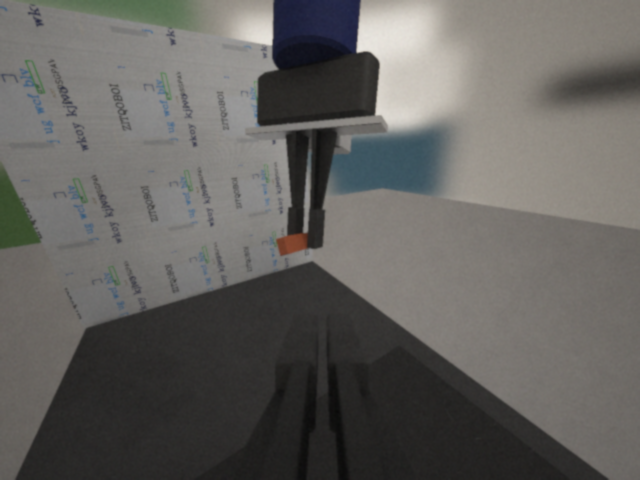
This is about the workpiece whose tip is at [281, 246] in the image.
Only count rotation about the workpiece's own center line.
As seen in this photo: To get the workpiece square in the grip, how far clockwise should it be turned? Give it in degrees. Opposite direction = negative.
+20
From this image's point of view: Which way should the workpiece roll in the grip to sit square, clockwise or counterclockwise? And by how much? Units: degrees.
Clockwise, 20°
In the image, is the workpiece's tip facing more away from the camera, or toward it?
Toward
